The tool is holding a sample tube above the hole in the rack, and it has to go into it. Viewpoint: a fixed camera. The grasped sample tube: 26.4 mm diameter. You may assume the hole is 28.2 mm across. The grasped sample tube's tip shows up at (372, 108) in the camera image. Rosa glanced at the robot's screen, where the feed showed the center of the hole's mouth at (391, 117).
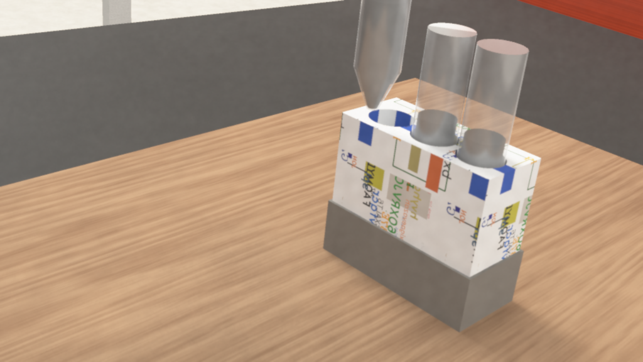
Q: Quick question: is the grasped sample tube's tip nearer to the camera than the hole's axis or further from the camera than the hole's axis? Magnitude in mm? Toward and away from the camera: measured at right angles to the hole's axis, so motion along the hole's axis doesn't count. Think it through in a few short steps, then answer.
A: Tip at (372, 108), hole at (391, 117)
Gap along the axis ≈ 12.2 mm
Pushed straight in, it lands at (369, 128)
Its miss has a component of 13.6 px nearer to the camera
Scale that way ≈ 0.63 px/mm
Offset = 13.6 / 0.63 = 21.6 mm
Final answer: 21.6 mm nearer
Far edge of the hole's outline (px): (392, 109)
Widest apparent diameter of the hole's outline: 48 px
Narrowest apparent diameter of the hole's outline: 17 px
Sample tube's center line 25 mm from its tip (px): (377, 66)
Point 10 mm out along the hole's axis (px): (393, 101)
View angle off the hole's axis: 69 degrees
